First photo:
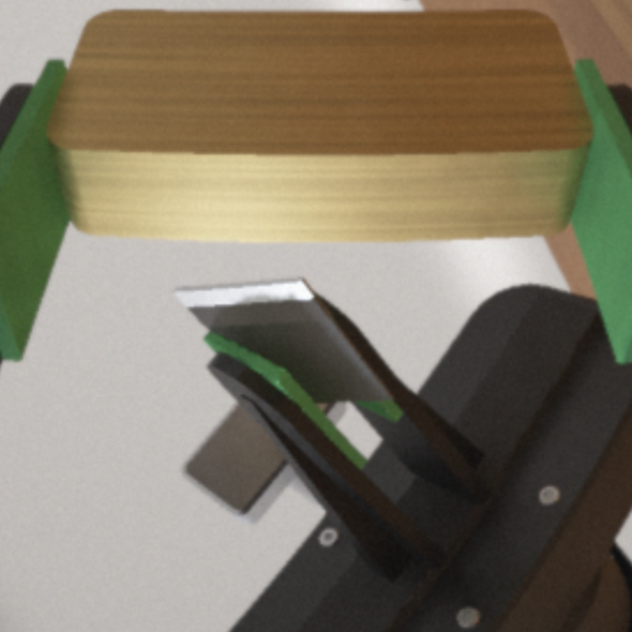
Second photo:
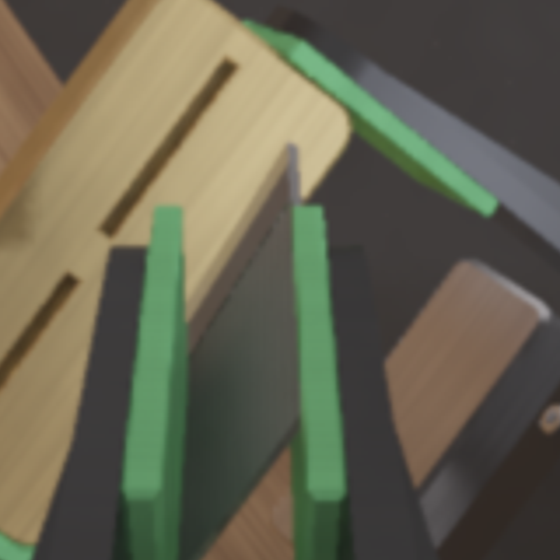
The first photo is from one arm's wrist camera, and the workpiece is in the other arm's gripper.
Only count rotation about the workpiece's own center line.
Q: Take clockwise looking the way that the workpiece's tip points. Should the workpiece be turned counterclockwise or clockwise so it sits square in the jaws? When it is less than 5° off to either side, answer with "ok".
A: Counterclockwise
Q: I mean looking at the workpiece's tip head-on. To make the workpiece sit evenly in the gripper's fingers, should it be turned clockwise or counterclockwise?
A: Clockwise
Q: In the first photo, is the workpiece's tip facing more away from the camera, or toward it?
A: Toward
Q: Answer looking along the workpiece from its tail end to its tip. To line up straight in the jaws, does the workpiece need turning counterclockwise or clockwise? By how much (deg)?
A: 28° counterclockwise
